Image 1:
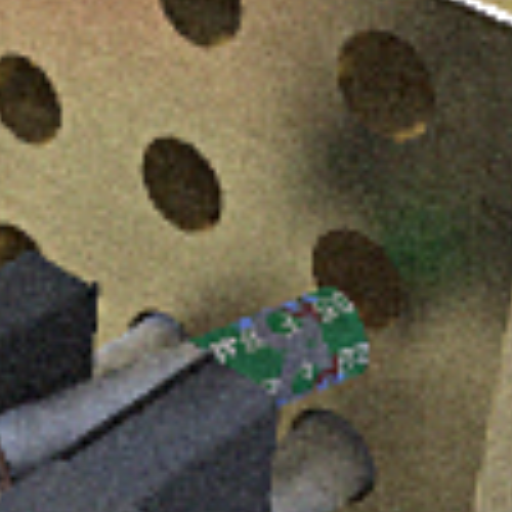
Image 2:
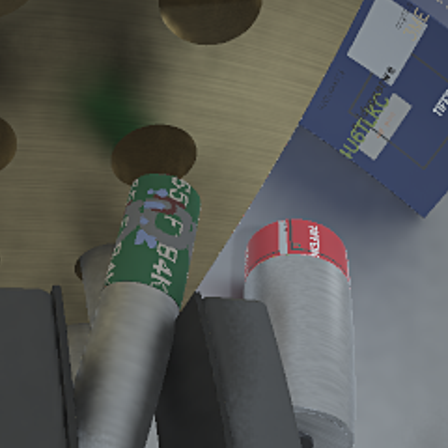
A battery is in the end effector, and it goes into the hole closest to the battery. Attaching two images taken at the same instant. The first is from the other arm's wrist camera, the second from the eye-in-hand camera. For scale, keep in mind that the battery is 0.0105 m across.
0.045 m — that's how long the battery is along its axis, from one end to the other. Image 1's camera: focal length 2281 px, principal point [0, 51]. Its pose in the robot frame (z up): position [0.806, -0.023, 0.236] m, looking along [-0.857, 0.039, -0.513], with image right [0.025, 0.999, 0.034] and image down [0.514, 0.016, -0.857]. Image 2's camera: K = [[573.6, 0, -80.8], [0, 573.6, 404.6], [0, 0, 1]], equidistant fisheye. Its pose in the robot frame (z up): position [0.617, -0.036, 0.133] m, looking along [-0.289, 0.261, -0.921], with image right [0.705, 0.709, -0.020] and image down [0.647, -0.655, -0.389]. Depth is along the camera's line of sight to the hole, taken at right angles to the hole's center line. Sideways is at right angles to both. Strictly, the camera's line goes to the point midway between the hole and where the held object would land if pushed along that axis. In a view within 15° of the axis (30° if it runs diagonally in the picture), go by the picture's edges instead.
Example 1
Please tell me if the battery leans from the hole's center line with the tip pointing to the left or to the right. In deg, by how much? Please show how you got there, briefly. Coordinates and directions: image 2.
Tip at [165, 196]
30 mm back along its center line: [118, 384]
If it were straight, that would be at [215, 388]
The difference has a component of 94.5 px to the left
At about 8.17 px/mm, that's 94.5 / 8.17 = 11.6 mm
Its back end leans asin(11.6 / 30) = 23° that way, so its tip points to the right
Answer: right, 23 deg
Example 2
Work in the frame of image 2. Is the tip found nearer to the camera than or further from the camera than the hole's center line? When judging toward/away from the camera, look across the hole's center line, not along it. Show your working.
Image 2: tip at [165, 196], hole at [154, 158]
Image 1: tip at [347, 328], hole at [356, 279]
Let g be the gap along the axis, d the offset away from image 2's camera, and s the offset to the right in image 2
s ≈ -0.2 mm
In image 2 it looks 5.7 mm out along the axis: 0.71 g + 0.7 d = 5.7
In image 1 it looks 3.9 mm across the axis (down is positive): 0.92 d + 0.39 s = 3.9
Solving: g = 3.8 mm, d = 4.3 mm
Answer: further
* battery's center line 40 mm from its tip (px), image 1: [29, 455]
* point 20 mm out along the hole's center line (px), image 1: [247, 355]
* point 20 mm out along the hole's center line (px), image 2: [189, 271]
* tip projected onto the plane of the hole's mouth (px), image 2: [159, 177]
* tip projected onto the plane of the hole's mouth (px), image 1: [367, 313]
